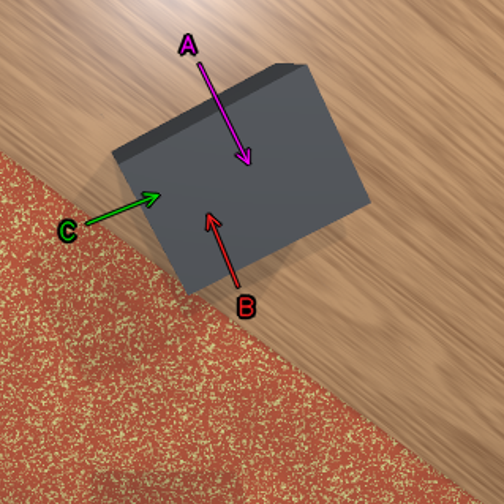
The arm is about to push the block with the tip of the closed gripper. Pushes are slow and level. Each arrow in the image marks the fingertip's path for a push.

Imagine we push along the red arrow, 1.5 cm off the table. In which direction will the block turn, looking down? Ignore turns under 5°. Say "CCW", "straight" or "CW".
CW
